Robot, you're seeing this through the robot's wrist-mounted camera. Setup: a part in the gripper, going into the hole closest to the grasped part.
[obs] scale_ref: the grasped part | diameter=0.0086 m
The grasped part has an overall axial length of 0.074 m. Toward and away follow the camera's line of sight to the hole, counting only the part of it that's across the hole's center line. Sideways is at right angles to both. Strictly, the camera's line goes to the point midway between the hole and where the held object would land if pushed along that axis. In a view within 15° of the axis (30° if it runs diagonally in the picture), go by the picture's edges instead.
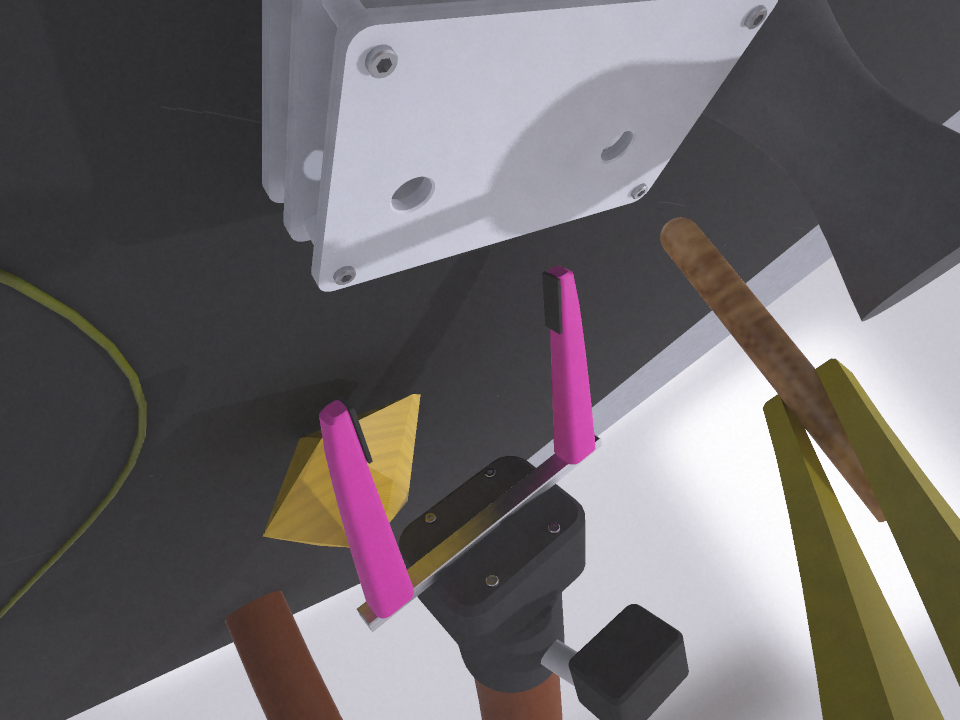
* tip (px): (669, 223)
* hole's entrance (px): (617, 147)
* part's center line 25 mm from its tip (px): (737, 308)
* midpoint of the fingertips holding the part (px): (803, 386)
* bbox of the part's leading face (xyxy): [661, 216, 676, 229]
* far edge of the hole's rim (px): (623, 154)
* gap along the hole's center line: 22.3 mm
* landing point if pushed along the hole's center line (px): (613, 154)

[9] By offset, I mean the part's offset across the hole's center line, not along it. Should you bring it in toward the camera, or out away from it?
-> In toward the camera

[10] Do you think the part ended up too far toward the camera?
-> No

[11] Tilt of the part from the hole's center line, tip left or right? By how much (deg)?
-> 0.2 degrees right

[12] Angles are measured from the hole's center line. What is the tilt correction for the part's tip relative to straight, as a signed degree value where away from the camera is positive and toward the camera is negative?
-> -2.3°

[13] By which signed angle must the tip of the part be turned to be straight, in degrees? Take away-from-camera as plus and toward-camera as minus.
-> -2.3°
